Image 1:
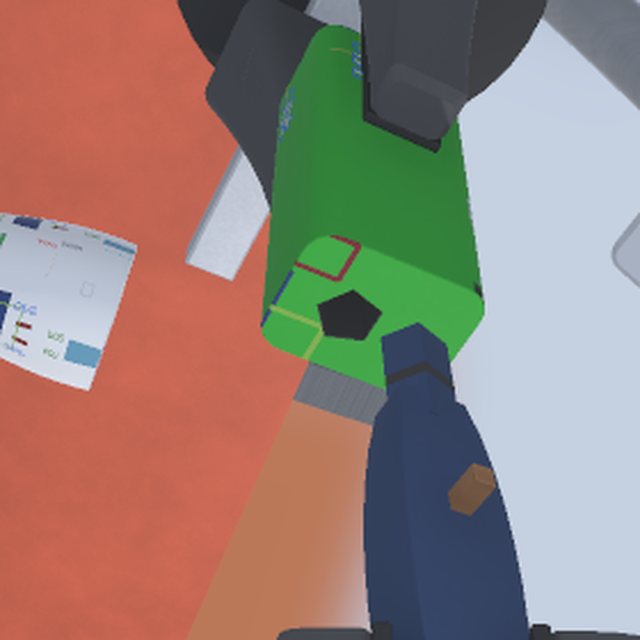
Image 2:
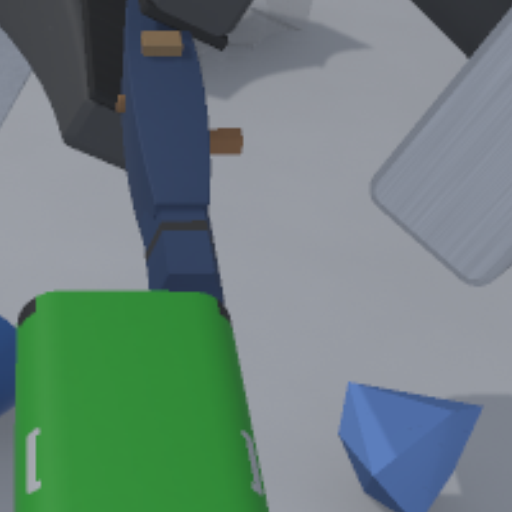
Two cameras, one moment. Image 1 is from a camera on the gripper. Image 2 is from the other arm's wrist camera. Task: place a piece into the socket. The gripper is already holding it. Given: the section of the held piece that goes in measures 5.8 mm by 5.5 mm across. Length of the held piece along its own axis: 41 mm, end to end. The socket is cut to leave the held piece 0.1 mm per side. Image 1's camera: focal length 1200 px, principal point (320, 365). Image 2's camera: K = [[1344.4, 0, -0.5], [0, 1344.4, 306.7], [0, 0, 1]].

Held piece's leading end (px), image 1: (411, 347)
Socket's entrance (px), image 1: (348, 317)
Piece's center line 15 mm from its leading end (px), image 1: (428, 475)
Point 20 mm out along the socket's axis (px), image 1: (348, 466)
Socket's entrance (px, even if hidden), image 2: (107, 414)
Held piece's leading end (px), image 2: (189, 296)
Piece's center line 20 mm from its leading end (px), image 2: (166, 145)
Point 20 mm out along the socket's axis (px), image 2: (93, 249)
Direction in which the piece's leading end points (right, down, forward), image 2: [0.00, 0.68, -0.73]
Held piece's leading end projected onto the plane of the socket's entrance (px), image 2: (204, 388)
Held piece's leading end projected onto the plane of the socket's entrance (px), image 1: (406, 275)
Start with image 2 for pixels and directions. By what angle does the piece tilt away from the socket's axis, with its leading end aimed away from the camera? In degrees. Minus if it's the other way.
3.2
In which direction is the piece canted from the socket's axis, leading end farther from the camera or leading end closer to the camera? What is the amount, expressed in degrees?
3.2 degrees farther
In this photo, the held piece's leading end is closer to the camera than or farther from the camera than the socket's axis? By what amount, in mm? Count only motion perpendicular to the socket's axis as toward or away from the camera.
1 mm closer
